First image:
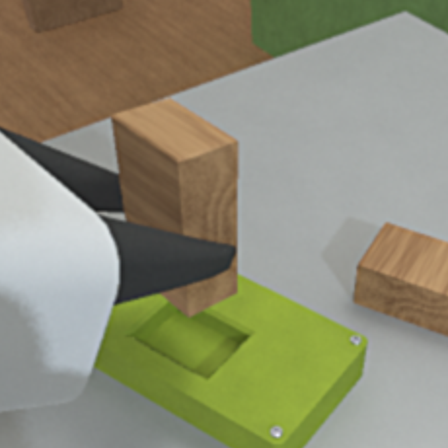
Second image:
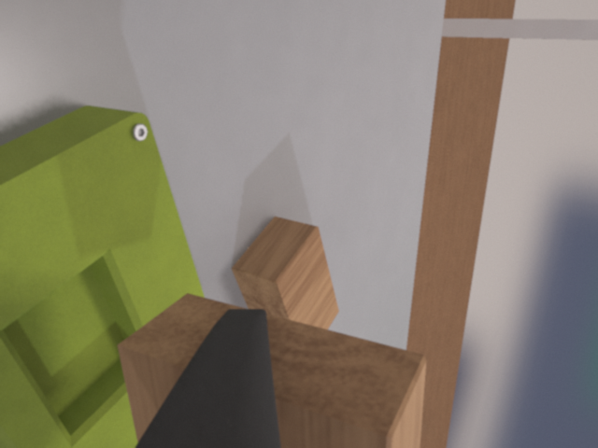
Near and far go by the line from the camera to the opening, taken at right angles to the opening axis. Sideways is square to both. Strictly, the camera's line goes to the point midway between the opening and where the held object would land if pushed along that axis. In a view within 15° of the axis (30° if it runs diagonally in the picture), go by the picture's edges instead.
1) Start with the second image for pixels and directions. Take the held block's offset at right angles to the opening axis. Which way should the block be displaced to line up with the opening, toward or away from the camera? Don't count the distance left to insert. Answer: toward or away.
toward
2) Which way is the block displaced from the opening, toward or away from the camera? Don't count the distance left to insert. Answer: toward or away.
away
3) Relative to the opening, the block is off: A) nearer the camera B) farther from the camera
B
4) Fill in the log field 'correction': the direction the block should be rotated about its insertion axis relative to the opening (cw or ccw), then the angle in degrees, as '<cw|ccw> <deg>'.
ccw 12
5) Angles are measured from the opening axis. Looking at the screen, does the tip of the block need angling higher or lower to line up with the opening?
Higher
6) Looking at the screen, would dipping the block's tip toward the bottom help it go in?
No
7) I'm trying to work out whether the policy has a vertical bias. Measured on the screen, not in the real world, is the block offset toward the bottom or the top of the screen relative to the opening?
Top
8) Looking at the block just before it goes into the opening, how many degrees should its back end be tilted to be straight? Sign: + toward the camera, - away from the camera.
+2°
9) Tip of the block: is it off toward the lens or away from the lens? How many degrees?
Toward the lens, 2°
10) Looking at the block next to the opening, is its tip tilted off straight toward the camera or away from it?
Its tip is tilted off toward the camera.
